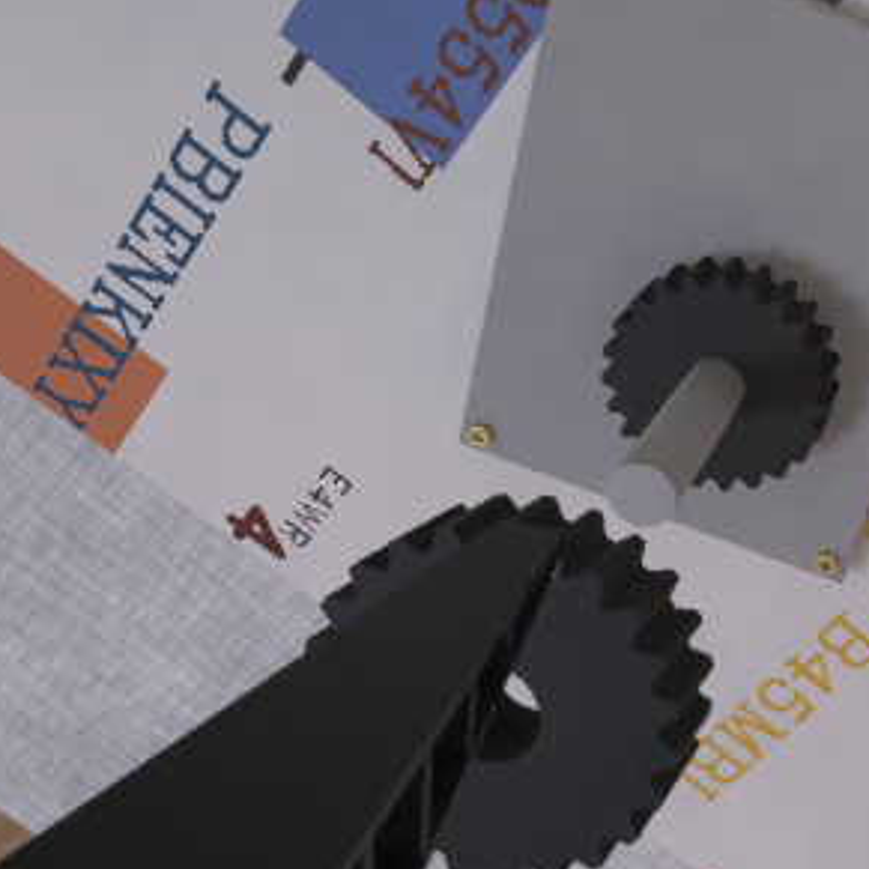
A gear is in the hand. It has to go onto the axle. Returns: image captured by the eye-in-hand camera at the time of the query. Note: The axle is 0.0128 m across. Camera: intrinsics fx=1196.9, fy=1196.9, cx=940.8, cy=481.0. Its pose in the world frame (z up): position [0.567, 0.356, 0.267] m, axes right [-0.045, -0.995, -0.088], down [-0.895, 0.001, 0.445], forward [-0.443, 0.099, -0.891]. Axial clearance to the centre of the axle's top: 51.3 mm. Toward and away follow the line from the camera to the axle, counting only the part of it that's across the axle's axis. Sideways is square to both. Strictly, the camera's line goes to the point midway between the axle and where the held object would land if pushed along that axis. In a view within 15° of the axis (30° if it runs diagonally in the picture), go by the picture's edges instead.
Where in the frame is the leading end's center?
(539,665)
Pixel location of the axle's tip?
(641,495)
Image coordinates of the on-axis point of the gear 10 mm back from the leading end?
(508,695)
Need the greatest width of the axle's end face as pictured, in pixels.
73 px
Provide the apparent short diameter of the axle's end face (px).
60 px
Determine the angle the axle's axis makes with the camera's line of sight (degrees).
33°
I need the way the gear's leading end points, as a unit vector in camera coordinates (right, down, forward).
[0.10, -0.25, 0.96]
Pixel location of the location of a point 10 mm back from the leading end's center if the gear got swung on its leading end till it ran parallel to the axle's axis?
(511,708)
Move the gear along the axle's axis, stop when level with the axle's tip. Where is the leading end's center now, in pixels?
(650,499)
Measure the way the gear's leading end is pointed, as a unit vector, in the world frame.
[-0.21, -0.01, -0.98]
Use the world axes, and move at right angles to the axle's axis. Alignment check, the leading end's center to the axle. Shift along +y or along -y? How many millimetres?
+y, 1.6 mm
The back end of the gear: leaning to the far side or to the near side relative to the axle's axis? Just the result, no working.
near side
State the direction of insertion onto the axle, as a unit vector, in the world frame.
[0.00, 0.00, -1.00]
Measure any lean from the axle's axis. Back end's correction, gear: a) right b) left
a
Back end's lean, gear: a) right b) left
b
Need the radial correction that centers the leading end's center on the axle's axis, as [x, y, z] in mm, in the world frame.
[0.6, 1.6, 0.0]
